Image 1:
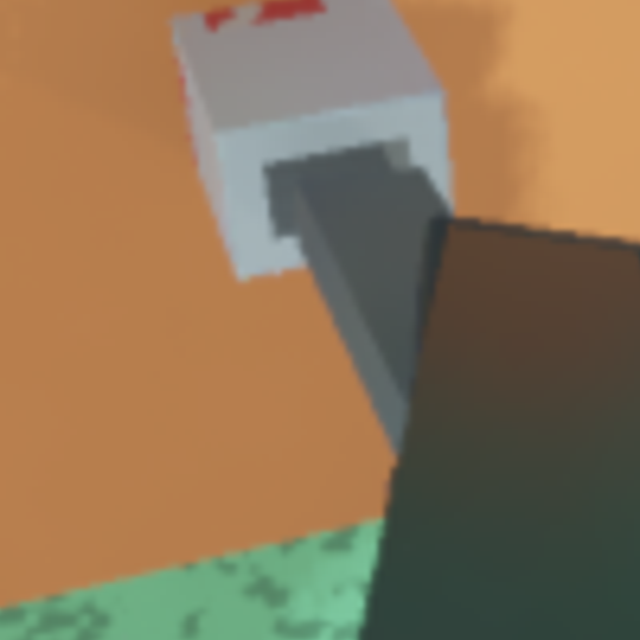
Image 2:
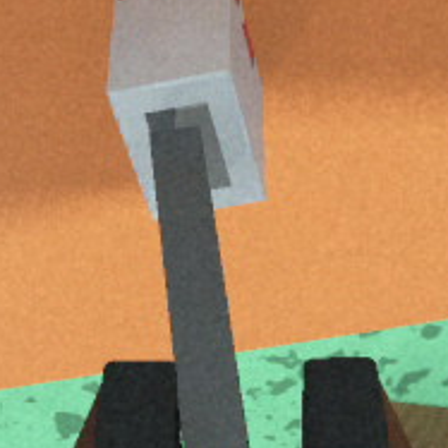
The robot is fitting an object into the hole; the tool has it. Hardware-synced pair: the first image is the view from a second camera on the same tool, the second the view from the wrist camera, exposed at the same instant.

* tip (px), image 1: x=360, y=204
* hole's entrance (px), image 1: x=340, y=188
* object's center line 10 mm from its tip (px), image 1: x=386, y=254
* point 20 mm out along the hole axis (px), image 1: x=400, y=314
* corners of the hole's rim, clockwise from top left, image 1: x=262, y=164, x=409, y=135, x=416, y=211, x=273, y=240
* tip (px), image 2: x=181, y=167
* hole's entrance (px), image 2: x=189, y=150
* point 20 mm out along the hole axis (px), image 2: x=185, y=269
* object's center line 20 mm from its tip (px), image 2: x=196, y=282
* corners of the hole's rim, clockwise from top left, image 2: x=143, y=113, x=207, y=101, x=232, y=186, x=172, y=196
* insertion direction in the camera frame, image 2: [-0.01, -0.78, 0.62]
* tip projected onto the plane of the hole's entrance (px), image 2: x=181, y=161
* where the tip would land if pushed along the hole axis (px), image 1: x=356, y=198
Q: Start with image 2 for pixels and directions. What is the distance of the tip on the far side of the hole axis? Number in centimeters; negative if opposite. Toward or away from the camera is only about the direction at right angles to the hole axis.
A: 0.16
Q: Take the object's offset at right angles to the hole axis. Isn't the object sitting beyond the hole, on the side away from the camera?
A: Yes
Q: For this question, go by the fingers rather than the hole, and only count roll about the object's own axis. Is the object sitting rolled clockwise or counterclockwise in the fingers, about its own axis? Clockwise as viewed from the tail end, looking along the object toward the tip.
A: counterclockwise
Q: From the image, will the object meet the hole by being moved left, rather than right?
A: No
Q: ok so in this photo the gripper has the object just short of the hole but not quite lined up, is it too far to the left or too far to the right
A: too far to the left
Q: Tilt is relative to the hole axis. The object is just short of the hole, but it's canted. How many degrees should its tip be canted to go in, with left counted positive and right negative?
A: -5.9°
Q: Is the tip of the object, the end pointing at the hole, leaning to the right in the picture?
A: No
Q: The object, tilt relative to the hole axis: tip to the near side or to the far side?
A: far side
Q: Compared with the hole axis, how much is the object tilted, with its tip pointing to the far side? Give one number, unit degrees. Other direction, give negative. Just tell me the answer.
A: 2.2
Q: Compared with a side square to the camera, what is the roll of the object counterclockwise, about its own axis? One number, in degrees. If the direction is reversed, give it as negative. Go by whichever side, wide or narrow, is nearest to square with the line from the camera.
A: 2.5
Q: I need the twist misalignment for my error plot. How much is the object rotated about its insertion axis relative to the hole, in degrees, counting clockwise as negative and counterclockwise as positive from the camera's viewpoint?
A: -6.2°
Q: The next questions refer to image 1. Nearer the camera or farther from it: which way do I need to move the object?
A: Nearer the camera.
